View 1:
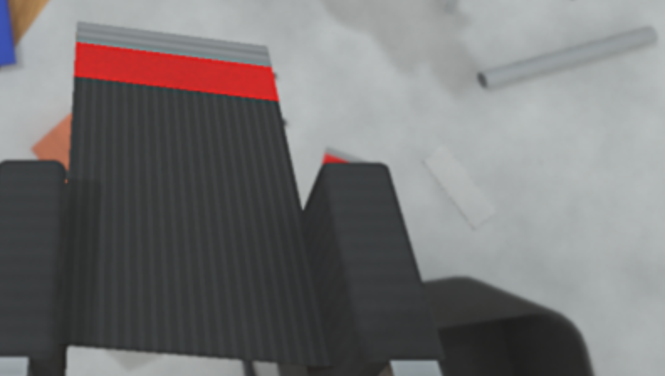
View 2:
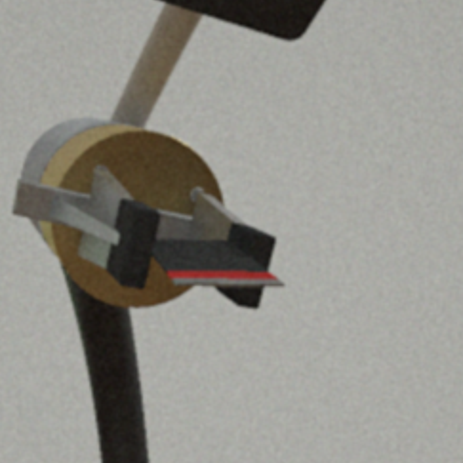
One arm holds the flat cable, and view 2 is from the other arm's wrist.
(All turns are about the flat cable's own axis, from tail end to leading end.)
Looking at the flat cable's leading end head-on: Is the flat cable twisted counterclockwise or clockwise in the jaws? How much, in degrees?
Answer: 10 degrees counterclockwise
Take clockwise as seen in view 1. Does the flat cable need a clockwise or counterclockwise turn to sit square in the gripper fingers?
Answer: counterclockwise
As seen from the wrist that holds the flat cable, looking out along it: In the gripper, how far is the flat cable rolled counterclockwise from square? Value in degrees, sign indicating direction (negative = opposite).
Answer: -10
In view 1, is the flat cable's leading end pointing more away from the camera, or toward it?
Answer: away
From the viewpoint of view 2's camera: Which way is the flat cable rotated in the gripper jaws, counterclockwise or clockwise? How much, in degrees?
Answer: 10 degrees counterclockwise
